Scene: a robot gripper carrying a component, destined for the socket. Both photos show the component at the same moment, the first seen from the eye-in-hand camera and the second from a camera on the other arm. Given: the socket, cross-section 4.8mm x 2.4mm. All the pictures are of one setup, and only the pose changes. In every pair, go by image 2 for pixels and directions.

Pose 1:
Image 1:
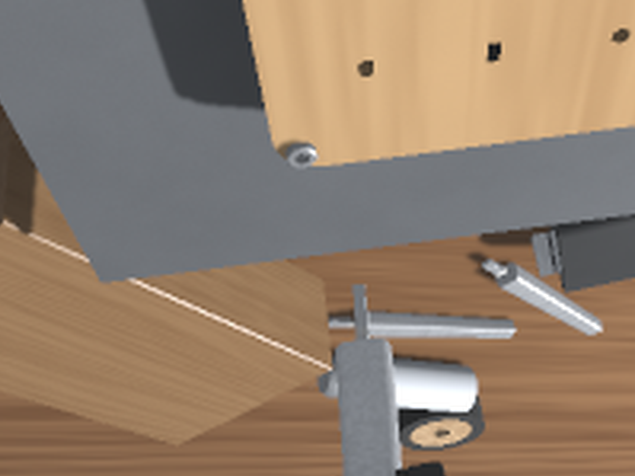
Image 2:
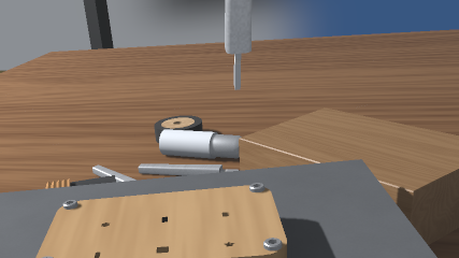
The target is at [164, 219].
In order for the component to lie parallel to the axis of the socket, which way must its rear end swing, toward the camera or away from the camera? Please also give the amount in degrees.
10 degrees away
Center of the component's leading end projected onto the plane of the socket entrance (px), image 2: [243, 213]
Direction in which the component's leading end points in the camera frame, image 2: [0.08, 0.77, 0.64]

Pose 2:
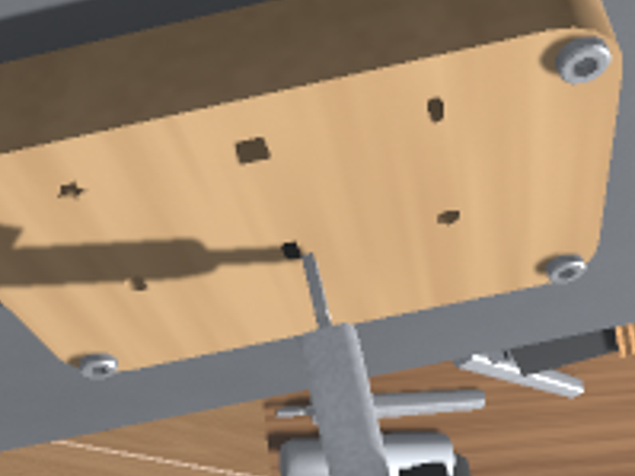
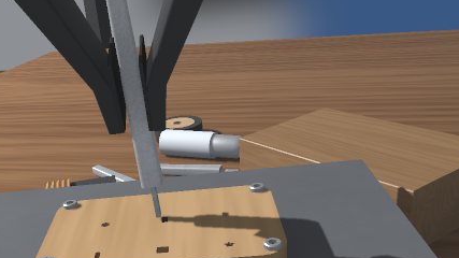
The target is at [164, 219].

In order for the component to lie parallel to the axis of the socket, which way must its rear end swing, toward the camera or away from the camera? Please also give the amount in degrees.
4 degrees toward
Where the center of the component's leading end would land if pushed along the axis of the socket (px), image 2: [159, 218]
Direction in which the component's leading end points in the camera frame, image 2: [0.18, 0.89, 0.42]

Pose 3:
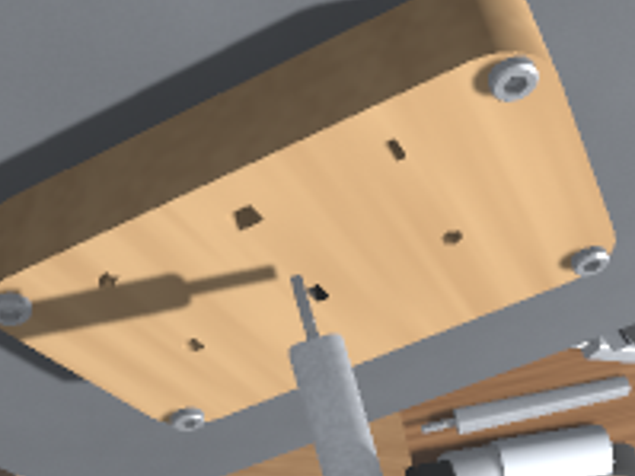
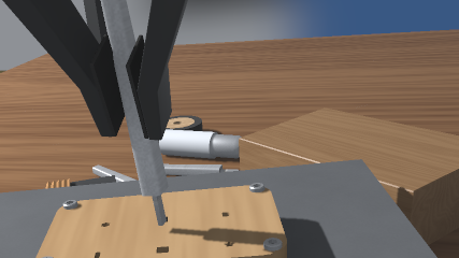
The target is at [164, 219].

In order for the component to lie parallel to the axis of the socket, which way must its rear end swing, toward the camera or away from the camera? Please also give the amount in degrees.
1 degree toward
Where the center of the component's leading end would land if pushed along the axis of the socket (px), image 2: [163, 230]
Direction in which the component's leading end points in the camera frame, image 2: [0.20, 0.86, 0.48]

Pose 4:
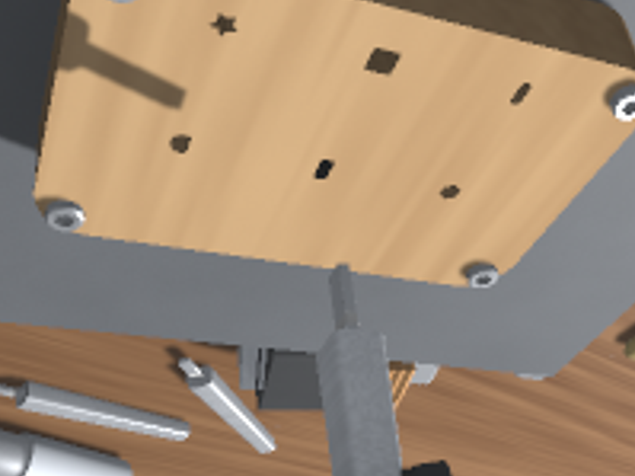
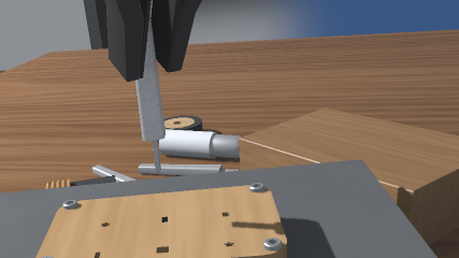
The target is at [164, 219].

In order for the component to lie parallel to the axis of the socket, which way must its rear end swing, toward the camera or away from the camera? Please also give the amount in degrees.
0 degrees
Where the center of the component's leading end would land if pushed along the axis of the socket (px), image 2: [164, 219]
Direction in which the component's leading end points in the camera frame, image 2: [0.12, 0.86, 0.49]

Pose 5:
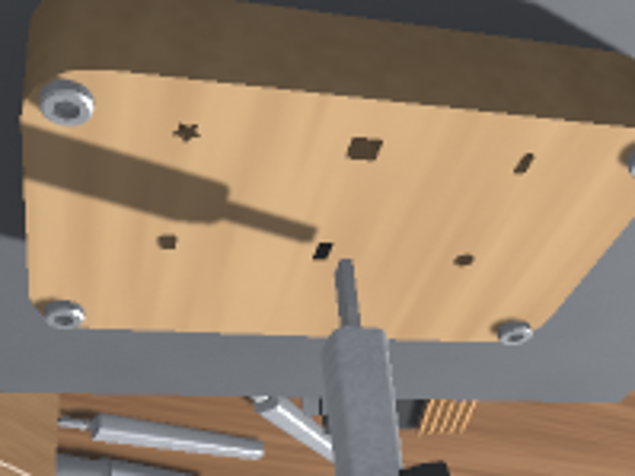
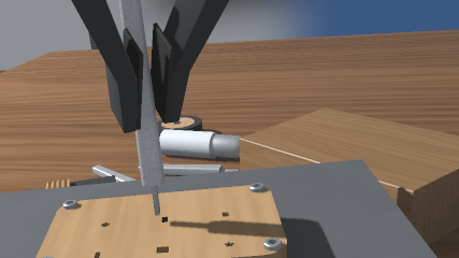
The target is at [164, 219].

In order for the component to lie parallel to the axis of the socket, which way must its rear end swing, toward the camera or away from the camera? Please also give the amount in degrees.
0 degrees
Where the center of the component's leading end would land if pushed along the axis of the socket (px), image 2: [158, 222]
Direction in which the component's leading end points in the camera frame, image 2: [0.12, 0.87, 0.49]
